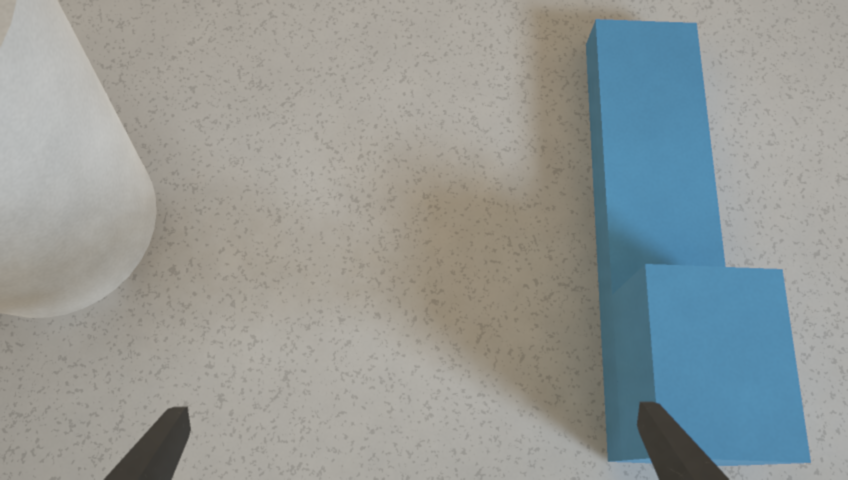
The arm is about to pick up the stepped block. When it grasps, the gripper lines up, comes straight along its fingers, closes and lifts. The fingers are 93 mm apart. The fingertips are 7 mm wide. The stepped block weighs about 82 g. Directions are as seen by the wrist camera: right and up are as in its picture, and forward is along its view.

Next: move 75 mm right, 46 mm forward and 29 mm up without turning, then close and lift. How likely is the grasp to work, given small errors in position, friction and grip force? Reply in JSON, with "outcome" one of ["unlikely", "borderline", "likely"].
{"outcome": "likely"}

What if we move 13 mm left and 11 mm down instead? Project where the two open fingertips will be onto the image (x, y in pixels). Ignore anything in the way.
(126, 470) and (575, 465)

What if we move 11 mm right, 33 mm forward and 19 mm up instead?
(277, 308) and (639, 305)
